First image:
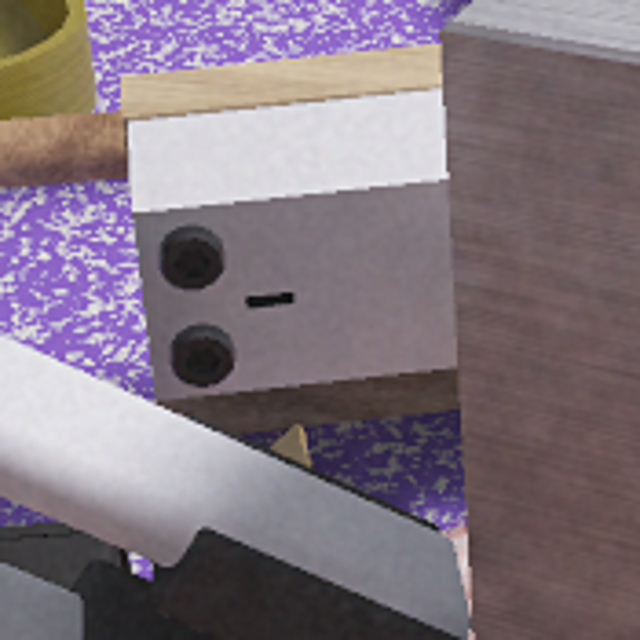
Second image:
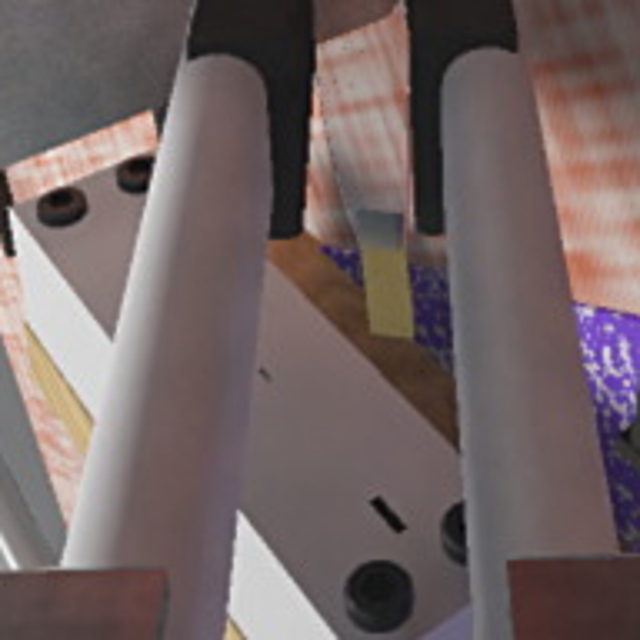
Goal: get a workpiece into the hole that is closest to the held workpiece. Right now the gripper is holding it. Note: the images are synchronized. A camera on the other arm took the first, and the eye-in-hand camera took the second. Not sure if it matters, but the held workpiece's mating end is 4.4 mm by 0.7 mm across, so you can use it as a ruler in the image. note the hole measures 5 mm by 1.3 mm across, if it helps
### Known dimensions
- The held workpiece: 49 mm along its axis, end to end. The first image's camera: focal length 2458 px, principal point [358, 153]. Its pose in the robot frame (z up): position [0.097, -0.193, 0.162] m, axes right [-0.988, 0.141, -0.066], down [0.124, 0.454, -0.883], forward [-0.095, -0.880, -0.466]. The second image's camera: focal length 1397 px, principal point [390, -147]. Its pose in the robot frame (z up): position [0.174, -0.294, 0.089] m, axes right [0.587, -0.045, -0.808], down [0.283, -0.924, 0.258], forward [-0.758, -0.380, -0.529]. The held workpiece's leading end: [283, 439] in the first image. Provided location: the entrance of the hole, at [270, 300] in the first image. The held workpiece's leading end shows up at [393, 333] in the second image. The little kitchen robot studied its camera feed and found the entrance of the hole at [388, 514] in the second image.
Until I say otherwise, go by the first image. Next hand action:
Tilt the workpiece's tail end 3° further from the camera, pivoting on its tip. Roll it 38° clockwise, as seen from its tail end. Shift the workpiece 0.6 mm to the right and 0.9 mm nearer to the camera. Then push it straight in.
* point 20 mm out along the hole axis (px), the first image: [285, 406]
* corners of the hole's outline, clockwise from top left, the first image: [246, 297], [293, 292], [294, 303], [247, 308]
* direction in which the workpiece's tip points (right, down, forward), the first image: [-0.13, -0.41, 0.90]
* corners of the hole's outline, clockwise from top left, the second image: [368, 502], [379, 495], [407, 527], [397, 534]
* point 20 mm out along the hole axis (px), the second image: [383, 367]
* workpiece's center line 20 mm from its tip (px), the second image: [374, 164]
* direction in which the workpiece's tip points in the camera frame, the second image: [0.09, 0.91, 0.41]
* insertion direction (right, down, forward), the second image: [0.02, 0.91, 0.41]
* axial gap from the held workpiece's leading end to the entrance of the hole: 24.2 mm
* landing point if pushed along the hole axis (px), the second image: [398, 513]
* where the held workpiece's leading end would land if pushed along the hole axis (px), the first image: [266, 308]
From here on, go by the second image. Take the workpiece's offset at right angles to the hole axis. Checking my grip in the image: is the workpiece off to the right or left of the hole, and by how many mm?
Right, 1.1 mm
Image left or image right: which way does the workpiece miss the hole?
Image right
